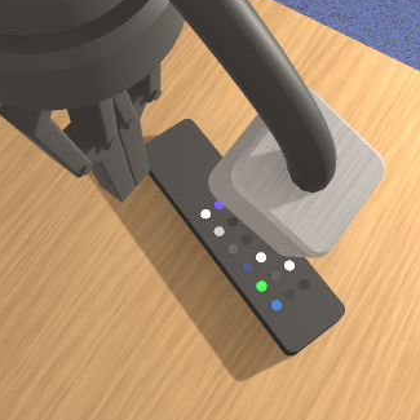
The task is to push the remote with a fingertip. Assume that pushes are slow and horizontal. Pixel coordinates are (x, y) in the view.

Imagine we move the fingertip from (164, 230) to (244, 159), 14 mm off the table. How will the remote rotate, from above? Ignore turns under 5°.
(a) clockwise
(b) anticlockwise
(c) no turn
a
